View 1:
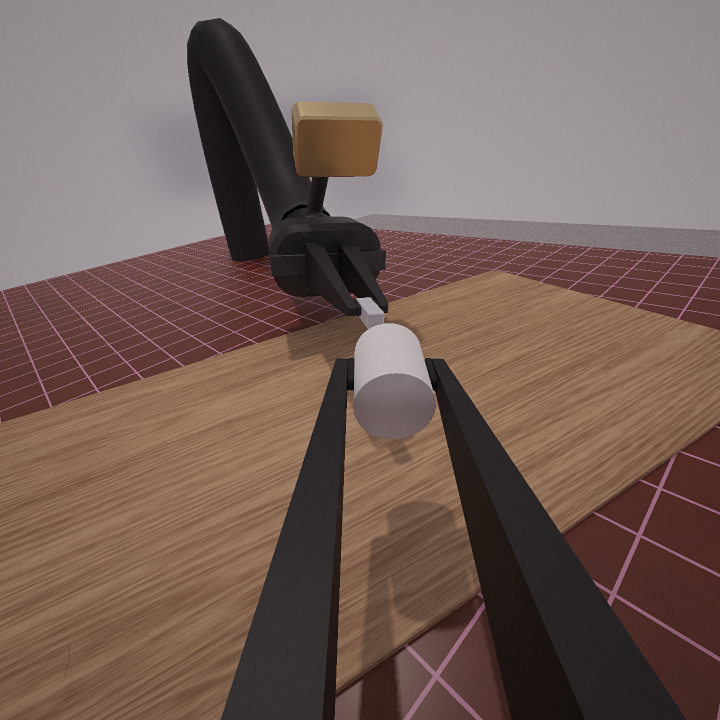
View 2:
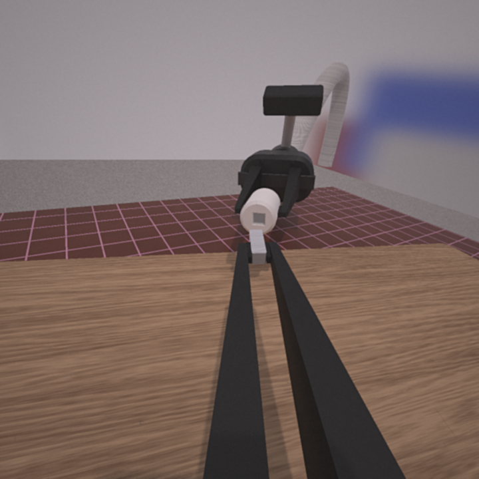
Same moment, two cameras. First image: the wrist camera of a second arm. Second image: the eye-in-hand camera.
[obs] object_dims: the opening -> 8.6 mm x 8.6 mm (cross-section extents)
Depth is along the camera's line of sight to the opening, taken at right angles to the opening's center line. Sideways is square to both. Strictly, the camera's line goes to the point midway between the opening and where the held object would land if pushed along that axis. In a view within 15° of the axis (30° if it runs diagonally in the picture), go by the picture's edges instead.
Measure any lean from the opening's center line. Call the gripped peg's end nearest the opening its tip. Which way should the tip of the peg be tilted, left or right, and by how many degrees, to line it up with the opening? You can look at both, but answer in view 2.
Right, 14.5 degrees
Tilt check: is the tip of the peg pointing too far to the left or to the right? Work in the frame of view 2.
left
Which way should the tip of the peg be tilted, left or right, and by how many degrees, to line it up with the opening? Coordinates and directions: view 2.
Right, 14.5 degrees
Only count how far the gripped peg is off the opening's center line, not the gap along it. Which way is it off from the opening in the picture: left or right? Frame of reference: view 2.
Right
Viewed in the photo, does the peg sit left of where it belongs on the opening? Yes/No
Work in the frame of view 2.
No
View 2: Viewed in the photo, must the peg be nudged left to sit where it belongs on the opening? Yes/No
Yes
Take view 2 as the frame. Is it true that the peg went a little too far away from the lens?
No
